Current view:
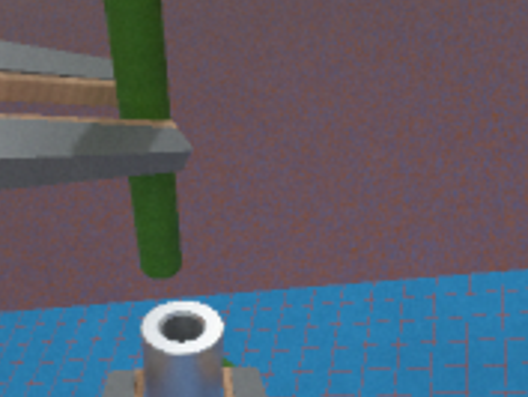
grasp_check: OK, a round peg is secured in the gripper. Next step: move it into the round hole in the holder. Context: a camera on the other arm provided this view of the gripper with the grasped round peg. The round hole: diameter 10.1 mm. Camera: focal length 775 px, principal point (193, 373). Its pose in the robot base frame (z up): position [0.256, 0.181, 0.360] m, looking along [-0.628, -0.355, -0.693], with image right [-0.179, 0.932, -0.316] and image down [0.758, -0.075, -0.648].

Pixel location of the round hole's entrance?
(182, 326)
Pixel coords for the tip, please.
(161, 267)
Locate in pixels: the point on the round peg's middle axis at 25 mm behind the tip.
(151, 177)
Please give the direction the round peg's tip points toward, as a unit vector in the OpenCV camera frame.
[0.04, 0.58, 0.81]
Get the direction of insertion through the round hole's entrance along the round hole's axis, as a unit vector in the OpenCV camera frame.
[0.01, 0.73, 0.69]
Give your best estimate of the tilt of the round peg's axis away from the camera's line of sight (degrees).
43.8
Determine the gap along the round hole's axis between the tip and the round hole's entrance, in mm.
18.6
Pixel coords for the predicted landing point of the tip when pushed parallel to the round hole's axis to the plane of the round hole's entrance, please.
(164, 332)
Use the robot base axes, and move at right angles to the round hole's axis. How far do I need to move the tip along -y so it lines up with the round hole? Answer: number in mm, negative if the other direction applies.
-3.4
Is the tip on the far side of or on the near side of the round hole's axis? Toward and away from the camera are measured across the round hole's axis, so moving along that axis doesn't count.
Near side
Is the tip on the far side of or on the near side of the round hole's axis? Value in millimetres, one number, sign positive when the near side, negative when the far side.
+2.0
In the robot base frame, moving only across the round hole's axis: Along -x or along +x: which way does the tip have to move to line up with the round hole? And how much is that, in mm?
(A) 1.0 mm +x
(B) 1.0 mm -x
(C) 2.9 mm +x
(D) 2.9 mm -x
D
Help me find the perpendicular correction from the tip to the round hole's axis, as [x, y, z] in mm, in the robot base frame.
[-2.9, 3.4, -1.4]
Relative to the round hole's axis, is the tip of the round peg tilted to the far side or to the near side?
Far side
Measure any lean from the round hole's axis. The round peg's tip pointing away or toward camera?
away
